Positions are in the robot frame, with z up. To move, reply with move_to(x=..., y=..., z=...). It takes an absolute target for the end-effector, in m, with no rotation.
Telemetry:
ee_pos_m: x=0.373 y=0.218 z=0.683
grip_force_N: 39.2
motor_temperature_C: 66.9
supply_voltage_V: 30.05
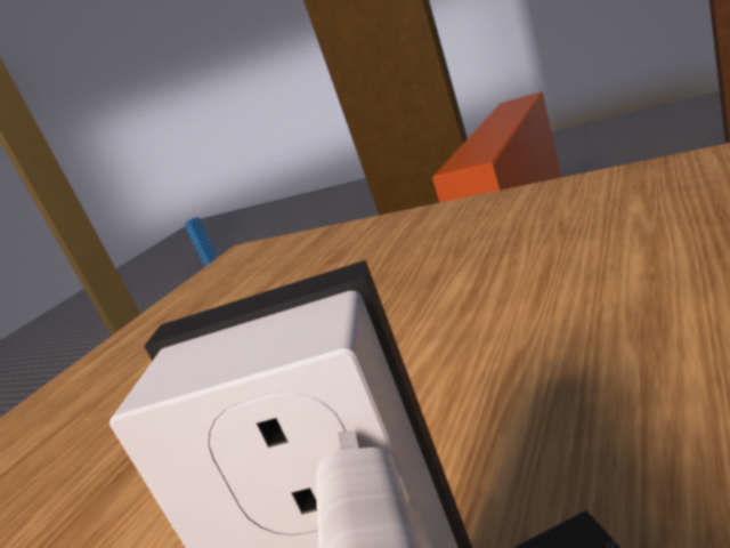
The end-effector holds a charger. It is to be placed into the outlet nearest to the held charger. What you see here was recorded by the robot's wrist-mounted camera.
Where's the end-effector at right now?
x=0.373 y=0.218 z=0.683
